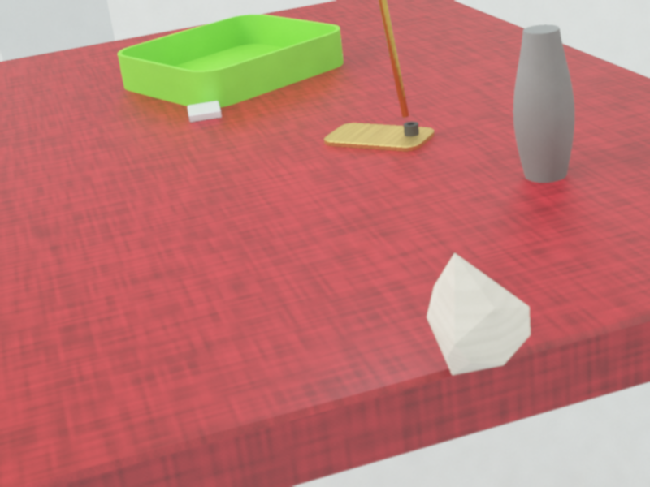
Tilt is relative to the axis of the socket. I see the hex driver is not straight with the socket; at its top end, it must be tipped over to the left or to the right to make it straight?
It must be tipped to the right.
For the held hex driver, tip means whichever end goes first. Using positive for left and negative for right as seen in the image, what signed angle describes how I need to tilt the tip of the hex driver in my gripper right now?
6°
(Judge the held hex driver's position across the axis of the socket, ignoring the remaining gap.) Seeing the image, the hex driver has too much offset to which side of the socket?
The left
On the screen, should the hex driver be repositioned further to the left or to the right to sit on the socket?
It should be repositioned further to the right.
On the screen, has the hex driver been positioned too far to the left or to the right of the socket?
It has been positioned too far to the left.
